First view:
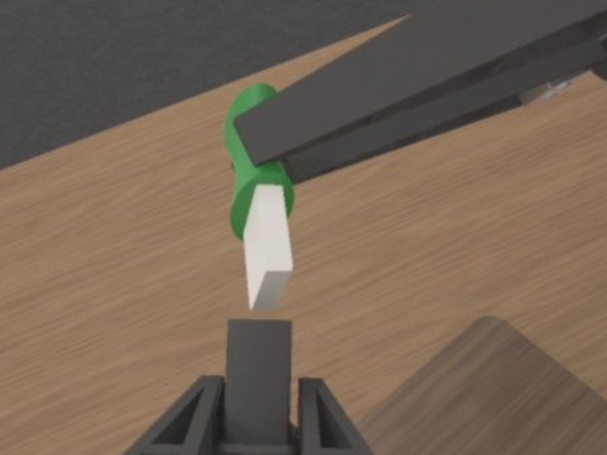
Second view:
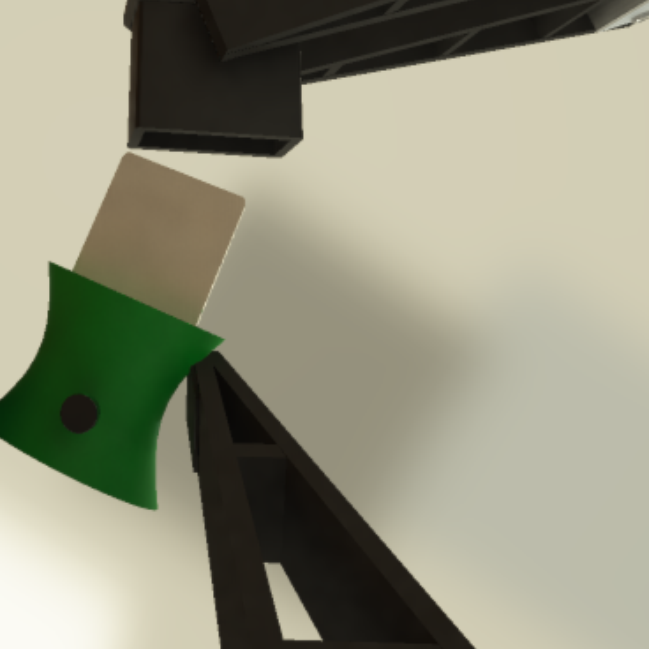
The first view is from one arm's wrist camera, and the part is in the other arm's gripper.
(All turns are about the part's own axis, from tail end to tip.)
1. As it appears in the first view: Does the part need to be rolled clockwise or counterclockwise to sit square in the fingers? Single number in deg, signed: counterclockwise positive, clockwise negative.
8
